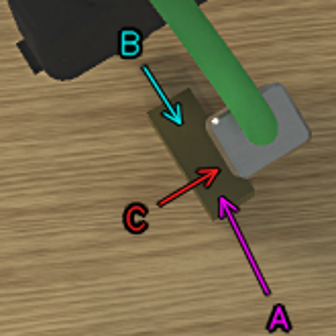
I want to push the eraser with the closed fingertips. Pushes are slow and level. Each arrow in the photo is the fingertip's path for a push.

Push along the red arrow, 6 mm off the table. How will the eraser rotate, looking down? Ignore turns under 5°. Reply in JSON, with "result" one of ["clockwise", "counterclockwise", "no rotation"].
{"result": "counterclockwise"}

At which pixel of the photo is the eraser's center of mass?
[200, 154]

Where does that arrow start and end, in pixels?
From [160, 204] to [216, 170]
